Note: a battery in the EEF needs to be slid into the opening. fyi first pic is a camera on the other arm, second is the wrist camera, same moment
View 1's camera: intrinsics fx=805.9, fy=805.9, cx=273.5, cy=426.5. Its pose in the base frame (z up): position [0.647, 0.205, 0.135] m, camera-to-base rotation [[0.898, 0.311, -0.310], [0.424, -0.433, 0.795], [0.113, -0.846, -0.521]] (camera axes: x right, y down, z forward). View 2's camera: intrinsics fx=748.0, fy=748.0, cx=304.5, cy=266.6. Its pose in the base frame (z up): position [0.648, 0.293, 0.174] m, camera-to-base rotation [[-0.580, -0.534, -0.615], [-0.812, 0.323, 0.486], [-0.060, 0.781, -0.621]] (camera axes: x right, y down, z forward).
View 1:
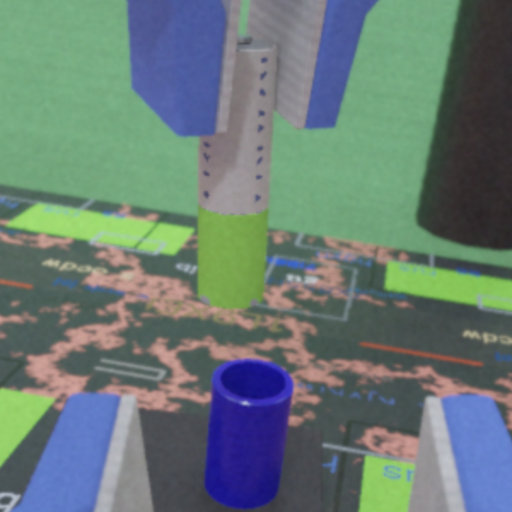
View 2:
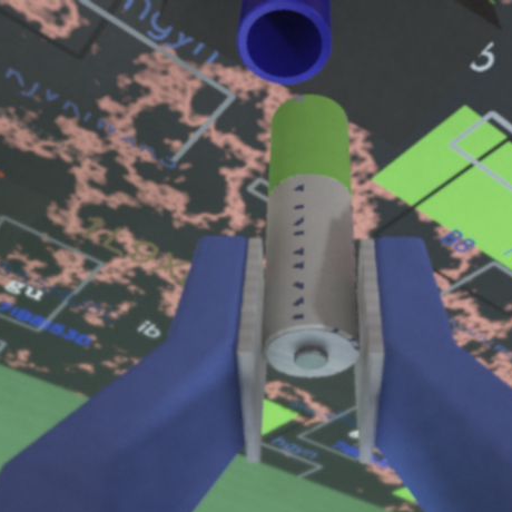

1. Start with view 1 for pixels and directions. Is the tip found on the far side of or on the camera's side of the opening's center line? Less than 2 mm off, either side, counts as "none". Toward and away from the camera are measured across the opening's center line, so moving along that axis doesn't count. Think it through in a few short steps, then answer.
View 1: tip at (230, 296), opening at (253, 380)
View 2: tip at (309, 123), opening at (284, 44)
Let g be the gap along the axis, d the offset away from view 1's camera, and s the offset to the right in view 1
s ≈ -6.8 mm
In view 1 it looks 17.4 mm out along the axis: 0.83 g + 0.56 d + 0.01 s = 17.4
In view 2 it looks 13.8 mm out along the axis: 0.51 g + 0.78 d - 0.38 s = 13.8
Solving: g = 20.3 mm, d = 1.1 mm
So: none

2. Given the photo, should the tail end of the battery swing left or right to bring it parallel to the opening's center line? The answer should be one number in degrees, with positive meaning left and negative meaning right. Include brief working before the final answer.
Tip at (230, 296)
50 mm back along its center line: (238, 42)
If it were straight, that would be at (252, 47)
The difference has a component of 14.7 px left
At about 5.56 px/mm, that's 14.7 / 5.56 = 2.6 mm
Its tail end leans asin(2.6 / 50) = 3° that way, so its tip points right
So: -3

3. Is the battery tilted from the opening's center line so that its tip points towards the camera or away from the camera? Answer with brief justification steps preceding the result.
Tip at (230, 296)
50 mm back along its center line: (238, 42)
If it were straight, that would be at (252, 47)
The difference has a component of 4.5 px away from the camera
At about 1.27 px/mm, that's 4.5 / 1.27 = 3.5 mm
Its tail end leans asin(3.5 / 50) = 4° that way, so its tip points towards the camera
So: towards

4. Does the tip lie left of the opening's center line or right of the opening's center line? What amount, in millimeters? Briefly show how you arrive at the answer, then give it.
Tip at (230, 296), opening at (253, 380)
Gap along the axis ≈ 20.0 mm
Pushed straight in, it lands at (224, 373)
Its miss has a component of 29.7 px left
Scale that way ≈ 4.35 px/mm
Offset = 29.7 / 4.35 = 6.8 mm
So: 6.8 mm left

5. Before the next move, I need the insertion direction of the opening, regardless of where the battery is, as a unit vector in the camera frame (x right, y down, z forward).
[-0.11, 0.79, 0.60]

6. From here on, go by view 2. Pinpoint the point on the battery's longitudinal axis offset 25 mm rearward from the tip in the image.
(310, 224)

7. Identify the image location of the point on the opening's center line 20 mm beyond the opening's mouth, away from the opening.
(281, 102)

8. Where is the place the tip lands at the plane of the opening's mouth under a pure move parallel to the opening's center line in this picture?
(310, 65)

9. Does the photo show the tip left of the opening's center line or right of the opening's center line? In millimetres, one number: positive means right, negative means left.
+5.4

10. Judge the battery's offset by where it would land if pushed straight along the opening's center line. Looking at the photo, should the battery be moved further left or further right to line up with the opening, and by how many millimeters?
Further left, 5.4 mm
